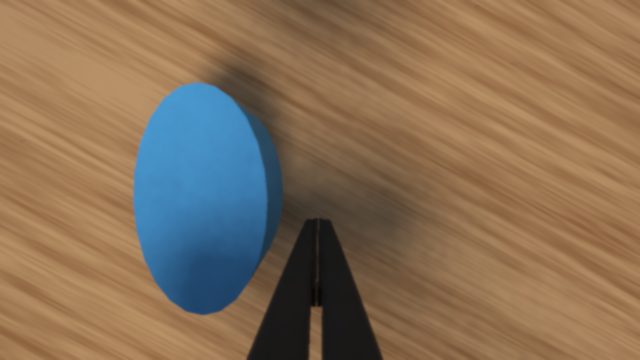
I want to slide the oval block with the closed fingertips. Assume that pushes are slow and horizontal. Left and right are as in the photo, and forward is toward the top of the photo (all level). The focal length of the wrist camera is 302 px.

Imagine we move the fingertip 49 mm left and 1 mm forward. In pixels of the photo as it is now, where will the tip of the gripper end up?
[201, 224]

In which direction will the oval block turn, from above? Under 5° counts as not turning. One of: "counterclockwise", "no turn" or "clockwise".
clockwise
